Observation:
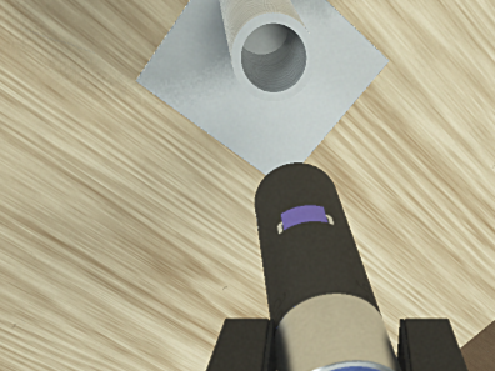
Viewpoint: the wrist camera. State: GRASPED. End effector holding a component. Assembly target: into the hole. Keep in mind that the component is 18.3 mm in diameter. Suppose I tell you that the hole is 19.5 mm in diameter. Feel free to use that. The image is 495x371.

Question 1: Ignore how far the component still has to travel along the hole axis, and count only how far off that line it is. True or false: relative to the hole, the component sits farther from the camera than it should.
True
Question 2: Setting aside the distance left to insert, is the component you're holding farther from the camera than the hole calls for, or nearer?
Farther
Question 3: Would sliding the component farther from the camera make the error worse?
Yes
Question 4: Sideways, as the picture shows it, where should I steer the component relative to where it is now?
Further right
